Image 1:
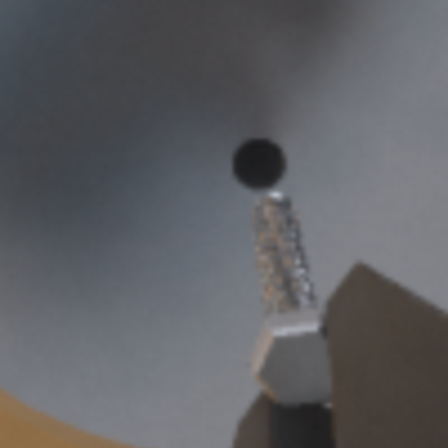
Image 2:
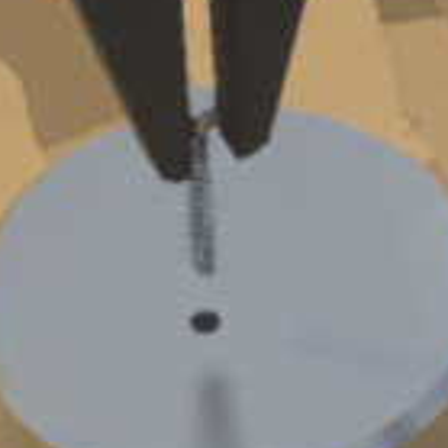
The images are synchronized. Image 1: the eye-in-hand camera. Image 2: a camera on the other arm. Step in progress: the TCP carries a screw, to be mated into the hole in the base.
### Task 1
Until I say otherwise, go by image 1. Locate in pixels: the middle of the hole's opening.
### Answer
(259, 164)

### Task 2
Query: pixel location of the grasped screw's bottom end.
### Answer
(273, 215)

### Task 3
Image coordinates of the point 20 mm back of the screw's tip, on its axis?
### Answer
(295, 334)

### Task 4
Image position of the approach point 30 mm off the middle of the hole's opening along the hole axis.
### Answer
(274, 322)

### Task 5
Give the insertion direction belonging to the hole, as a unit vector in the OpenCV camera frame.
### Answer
[0.00, -0.26, 0.97]

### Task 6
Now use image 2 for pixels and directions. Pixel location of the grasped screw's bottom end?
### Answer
(203, 268)

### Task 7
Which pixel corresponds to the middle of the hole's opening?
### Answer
(205, 322)

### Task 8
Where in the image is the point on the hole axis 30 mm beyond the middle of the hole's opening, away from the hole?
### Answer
(189, 123)

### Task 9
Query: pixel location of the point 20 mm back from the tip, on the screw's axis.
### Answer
(195, 135)

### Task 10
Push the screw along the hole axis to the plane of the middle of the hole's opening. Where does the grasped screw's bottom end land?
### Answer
(208, 326)

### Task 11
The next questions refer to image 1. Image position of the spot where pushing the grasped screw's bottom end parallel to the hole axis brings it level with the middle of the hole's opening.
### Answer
(269, 170)

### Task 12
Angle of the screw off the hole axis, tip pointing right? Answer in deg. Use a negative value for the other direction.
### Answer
-1.3

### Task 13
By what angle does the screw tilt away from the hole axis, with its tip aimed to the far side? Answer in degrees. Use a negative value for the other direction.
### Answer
-1.4
